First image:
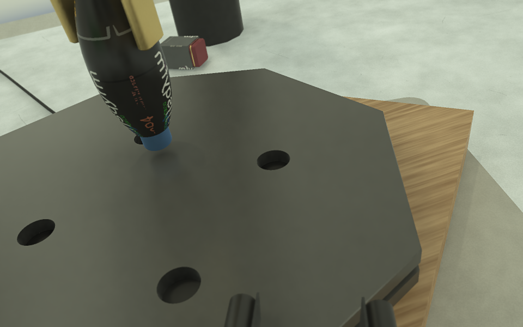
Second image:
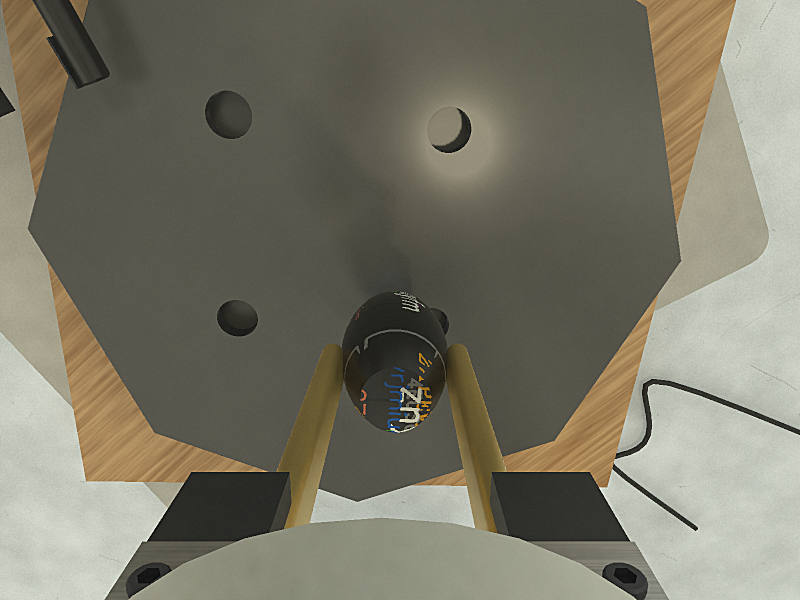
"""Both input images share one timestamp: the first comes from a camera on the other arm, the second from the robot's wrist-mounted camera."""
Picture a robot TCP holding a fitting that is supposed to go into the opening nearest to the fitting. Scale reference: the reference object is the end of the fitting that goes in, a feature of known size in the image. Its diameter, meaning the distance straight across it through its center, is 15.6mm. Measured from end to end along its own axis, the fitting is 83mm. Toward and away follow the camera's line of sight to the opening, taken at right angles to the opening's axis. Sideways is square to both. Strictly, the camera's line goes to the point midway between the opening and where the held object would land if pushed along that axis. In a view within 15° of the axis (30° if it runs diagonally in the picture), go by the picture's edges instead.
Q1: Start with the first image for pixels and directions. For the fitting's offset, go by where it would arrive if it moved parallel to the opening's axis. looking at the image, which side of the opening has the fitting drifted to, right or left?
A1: right
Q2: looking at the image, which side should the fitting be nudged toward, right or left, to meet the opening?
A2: left
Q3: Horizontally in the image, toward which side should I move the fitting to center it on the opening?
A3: The left.
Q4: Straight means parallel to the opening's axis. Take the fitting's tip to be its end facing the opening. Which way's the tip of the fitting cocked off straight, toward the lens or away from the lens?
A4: Away
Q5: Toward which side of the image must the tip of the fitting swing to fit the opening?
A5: Left
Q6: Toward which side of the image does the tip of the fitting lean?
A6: Right
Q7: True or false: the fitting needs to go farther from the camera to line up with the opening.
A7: True
